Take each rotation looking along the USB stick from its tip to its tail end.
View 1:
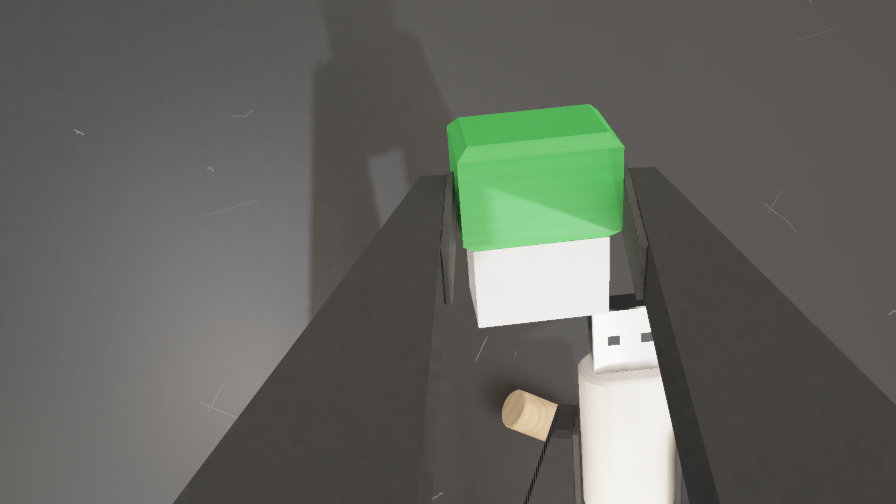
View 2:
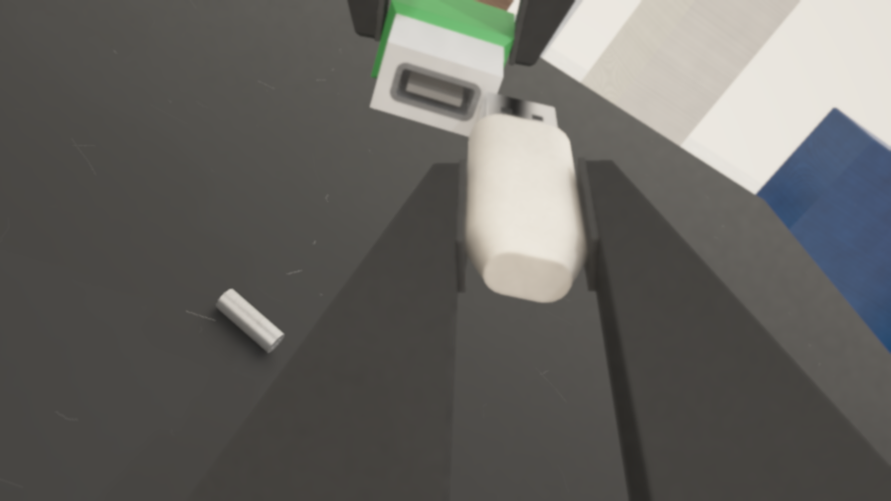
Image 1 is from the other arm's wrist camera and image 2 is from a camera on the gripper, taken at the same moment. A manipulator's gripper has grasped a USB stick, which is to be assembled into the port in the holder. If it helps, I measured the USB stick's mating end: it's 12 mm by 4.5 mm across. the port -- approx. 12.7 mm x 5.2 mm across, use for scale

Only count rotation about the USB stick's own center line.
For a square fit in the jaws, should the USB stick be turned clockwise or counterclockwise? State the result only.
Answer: Clockwise
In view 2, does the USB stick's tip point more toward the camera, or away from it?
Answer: Away
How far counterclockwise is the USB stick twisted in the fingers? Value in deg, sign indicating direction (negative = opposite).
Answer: +16
